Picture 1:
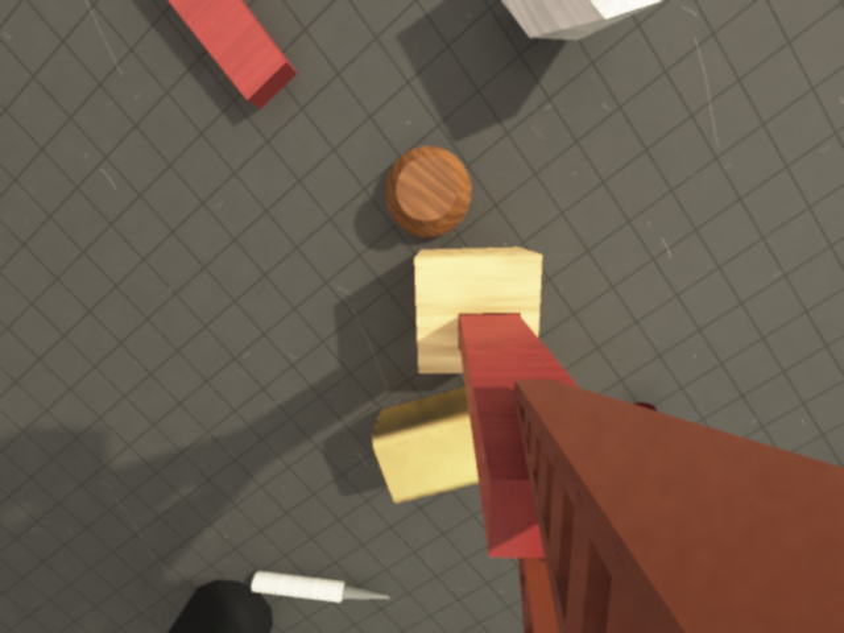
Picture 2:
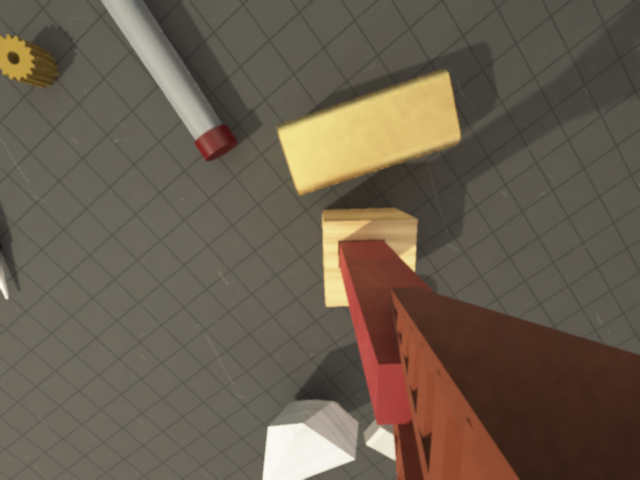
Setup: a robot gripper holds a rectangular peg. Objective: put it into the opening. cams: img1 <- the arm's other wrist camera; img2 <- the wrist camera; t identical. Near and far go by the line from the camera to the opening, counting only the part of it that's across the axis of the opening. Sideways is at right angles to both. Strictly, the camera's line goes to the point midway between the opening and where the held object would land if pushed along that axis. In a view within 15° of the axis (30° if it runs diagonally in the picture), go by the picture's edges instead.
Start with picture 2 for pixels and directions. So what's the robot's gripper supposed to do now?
It's lined up and straight, so slide it straight in.
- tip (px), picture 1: (489, 331)
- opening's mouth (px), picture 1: (488, 331)
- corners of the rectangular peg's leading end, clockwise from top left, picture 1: (459, 315), (519, 314), (517, 347), (459, 348)
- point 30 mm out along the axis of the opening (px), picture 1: (499, 354)
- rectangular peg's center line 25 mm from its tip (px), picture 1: (497, 350)
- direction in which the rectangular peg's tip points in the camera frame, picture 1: [0.05, -0.26, 0.96]
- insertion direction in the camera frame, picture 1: [0.05, -0.25, 0.97]
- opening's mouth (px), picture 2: (361, 253)
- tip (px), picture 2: (361, 253)
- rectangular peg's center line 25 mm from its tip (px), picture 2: (369, 268)
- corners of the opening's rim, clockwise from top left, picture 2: (338, 240), (385, 239), (384, 266), (338, 268)
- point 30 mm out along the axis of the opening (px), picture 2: (371, 272)
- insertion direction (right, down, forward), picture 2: [-0.01, -0.25, 0.97]
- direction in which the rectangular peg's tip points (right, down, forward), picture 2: [-0.01, -0.24, 0.97]
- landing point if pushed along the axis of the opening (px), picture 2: (361, 253)
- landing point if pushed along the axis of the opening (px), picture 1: (488, 331)
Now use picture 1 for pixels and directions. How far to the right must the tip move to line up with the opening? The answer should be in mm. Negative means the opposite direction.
0.0
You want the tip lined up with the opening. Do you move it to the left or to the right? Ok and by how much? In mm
0.0 mm
